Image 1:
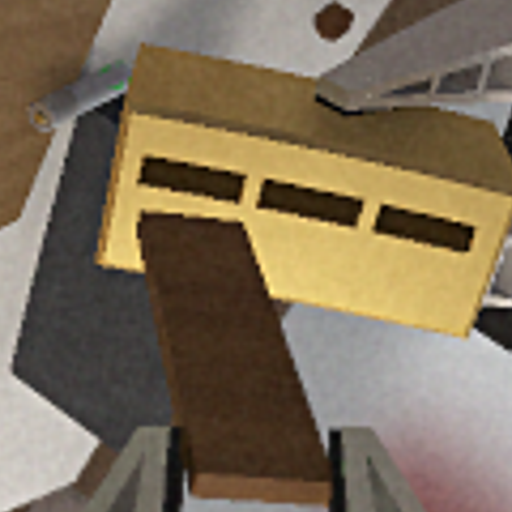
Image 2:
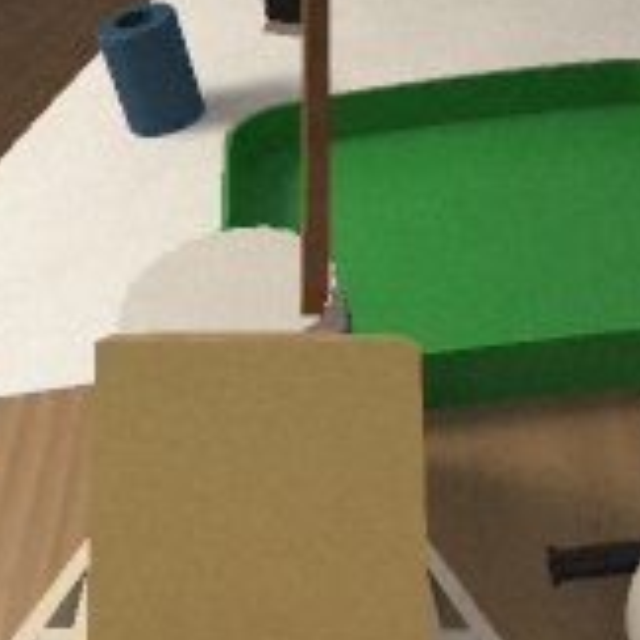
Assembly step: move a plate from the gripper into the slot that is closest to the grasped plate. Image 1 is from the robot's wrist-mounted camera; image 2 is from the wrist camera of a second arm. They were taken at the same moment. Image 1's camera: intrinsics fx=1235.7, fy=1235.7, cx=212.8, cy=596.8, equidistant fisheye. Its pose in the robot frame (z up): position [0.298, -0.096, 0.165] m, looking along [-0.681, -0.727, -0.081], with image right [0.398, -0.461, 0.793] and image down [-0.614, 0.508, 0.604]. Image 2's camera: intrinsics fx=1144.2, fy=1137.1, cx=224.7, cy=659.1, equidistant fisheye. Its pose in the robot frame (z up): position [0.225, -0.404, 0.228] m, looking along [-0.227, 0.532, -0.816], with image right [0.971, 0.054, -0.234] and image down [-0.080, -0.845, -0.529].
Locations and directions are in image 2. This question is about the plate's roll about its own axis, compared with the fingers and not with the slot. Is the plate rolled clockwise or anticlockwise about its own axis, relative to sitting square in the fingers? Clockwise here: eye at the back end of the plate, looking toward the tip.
clockwise

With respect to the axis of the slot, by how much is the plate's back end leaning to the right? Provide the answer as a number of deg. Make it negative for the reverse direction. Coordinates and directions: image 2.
+1.4

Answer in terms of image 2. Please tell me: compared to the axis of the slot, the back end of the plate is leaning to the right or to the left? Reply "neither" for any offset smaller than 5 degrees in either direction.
neither

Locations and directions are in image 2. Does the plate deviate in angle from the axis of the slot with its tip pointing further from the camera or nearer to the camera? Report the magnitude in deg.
further, 9.7 degrees

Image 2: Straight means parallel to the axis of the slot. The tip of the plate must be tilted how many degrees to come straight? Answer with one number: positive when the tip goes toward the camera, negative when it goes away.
+9.7°
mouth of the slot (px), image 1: [191, 179]
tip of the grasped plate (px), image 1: [189, 225]
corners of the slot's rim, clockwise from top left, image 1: [144, 155], [245, 175], [238, 202], [138, 183]
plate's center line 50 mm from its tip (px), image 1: [240, 405]
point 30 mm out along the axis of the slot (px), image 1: [183, 255]
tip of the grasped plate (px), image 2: [314, 304]
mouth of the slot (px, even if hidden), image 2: [288, 470]
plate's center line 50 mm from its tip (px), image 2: [315, 29]
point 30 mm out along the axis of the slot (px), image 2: [287, 292]
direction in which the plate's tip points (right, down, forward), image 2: [-0.02, 1.00, 0.08]
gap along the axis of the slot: 27.8 mm
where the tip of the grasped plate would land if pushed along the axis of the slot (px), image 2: [316, 470]
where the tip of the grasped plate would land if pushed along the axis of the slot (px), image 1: [196, 158]

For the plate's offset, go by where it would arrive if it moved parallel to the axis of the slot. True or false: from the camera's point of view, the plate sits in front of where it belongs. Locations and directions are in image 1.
True

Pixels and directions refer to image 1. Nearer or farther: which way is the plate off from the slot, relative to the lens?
Nearer
